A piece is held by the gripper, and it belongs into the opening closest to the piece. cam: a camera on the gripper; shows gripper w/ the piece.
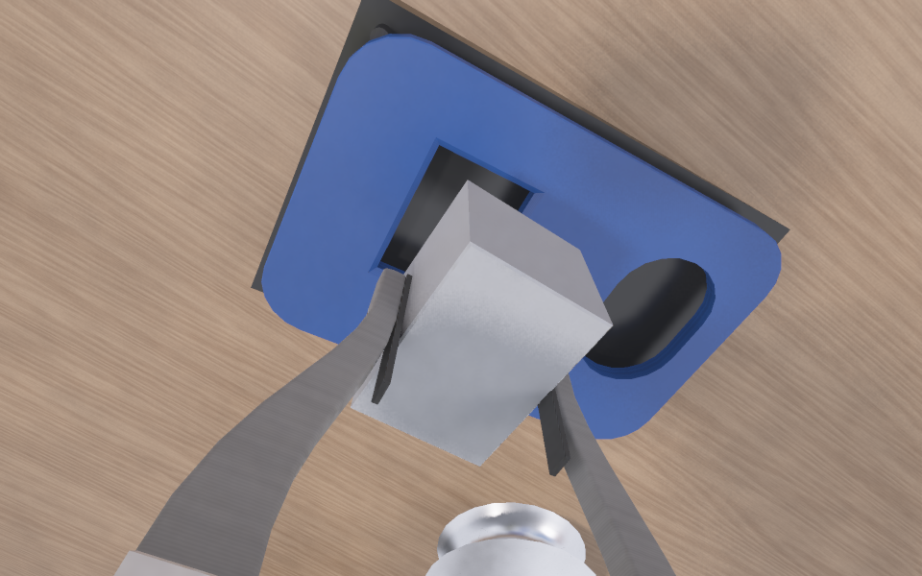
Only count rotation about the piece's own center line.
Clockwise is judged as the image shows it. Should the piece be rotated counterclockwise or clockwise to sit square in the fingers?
Counterclockwise
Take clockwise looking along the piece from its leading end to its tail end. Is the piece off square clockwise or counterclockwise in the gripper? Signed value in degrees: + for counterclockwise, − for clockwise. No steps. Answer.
+5
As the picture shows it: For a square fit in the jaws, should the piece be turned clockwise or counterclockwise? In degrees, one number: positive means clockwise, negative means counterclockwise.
-5
